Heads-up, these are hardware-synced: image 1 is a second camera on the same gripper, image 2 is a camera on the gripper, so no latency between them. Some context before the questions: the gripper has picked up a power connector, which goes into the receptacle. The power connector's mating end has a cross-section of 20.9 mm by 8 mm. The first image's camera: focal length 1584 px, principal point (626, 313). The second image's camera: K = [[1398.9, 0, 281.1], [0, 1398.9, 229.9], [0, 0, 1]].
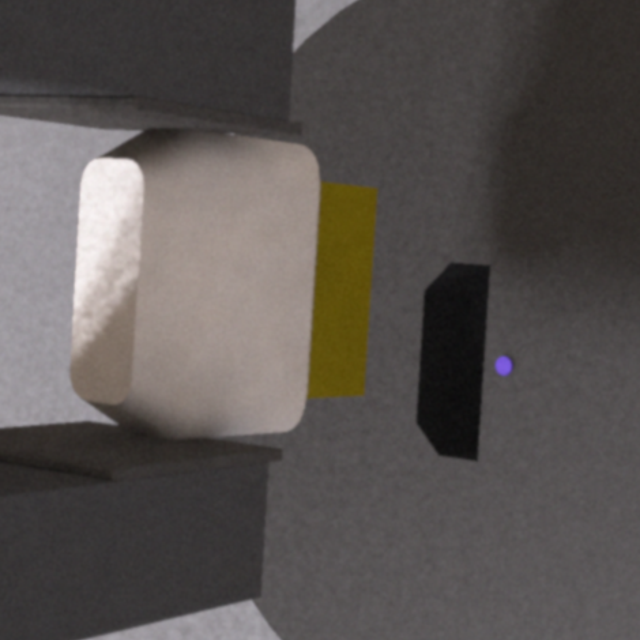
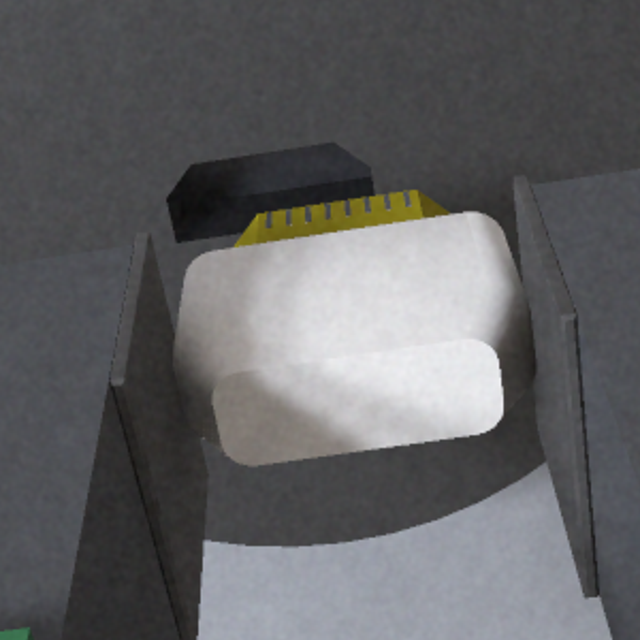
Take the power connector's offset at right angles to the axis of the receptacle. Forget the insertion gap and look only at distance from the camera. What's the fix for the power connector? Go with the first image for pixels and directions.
Move it toward the camera.

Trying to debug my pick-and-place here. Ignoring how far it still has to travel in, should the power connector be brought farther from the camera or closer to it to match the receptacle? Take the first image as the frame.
Closer

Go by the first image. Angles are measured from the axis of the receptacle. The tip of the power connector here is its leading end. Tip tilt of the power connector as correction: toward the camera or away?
As correction, the tip should be tilted 3° away from the camera.

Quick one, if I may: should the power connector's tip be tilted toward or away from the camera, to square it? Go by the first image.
Away

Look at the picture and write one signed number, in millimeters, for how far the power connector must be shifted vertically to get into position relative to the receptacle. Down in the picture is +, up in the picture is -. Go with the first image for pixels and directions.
+7.5 mm

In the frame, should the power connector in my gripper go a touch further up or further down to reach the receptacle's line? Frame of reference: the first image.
down
